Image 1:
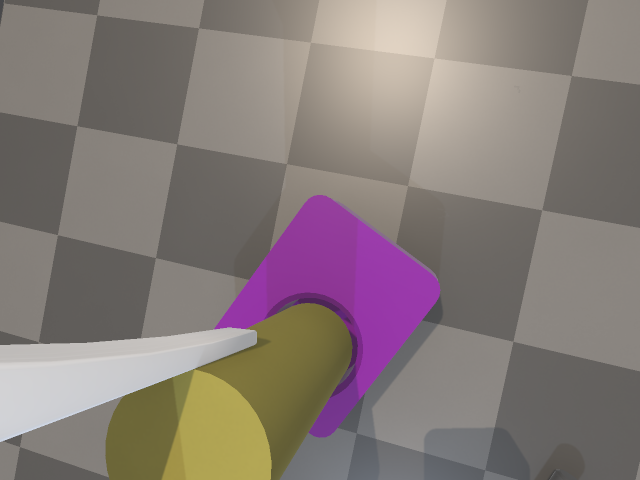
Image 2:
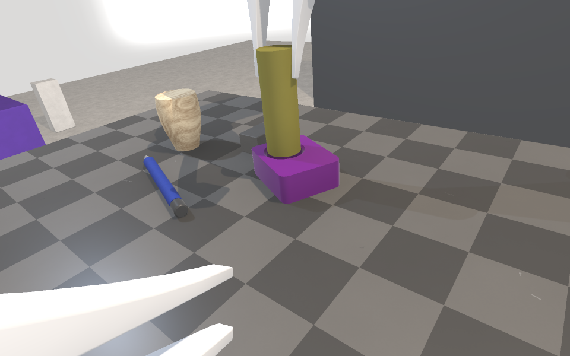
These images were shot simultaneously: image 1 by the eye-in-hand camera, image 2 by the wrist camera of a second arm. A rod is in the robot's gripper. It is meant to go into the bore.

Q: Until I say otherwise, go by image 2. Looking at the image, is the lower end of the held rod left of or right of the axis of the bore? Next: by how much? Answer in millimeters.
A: 0.0 mm

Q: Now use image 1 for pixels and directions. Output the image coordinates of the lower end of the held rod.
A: (309, 346)

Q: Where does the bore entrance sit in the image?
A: (309, 346)

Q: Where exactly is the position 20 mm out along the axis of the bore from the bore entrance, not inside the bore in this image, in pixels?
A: (293, 361)

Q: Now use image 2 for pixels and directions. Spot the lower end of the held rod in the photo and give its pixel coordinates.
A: (284, 149)

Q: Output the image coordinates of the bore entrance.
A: (284, 150)

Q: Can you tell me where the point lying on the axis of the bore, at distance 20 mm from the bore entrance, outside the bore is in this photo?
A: (282, 128)

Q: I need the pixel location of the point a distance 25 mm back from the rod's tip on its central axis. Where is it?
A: (281, 122)

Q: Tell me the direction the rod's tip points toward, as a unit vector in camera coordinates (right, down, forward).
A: [0.08, 0.87, 0.49]

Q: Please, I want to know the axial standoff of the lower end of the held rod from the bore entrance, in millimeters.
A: 0.1

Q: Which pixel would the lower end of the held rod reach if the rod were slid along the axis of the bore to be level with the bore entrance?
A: (284, 150)

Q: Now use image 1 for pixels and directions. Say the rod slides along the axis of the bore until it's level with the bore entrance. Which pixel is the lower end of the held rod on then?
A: (309, 346)
